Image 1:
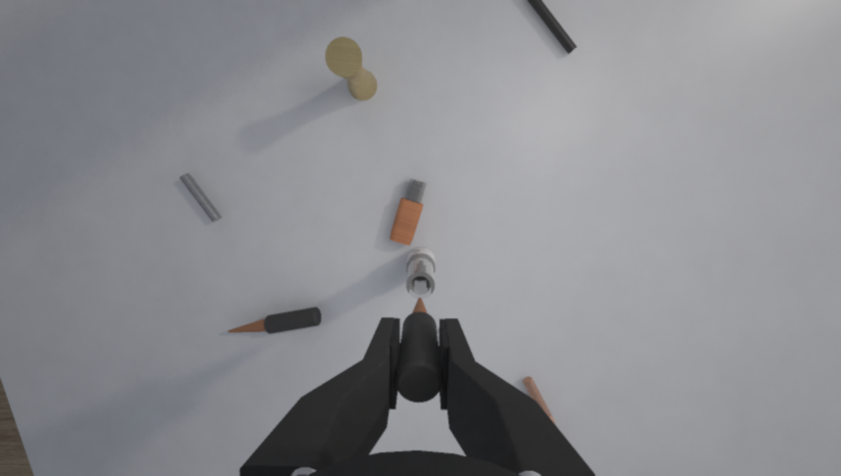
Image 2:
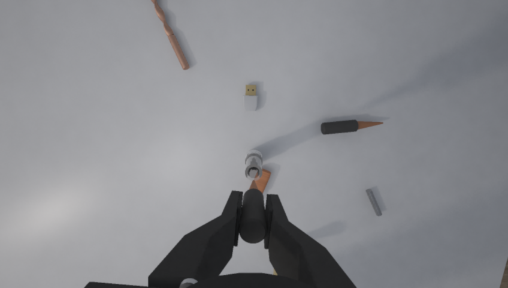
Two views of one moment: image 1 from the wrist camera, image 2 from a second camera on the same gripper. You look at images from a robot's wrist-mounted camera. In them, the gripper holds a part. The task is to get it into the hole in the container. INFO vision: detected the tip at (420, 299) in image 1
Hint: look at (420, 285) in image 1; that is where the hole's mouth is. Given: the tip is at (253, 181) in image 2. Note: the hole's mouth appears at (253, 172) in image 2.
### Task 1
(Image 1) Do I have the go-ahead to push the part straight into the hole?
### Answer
Yes. It's lined up and straight, so guide it straight in.
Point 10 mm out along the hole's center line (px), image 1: (420, 291)
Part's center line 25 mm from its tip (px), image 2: (253, 193)
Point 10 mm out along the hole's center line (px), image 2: (253, 176)
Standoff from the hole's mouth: 22.2 mm
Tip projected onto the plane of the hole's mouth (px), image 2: (253, 172)
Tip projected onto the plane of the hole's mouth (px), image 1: (420, 285)
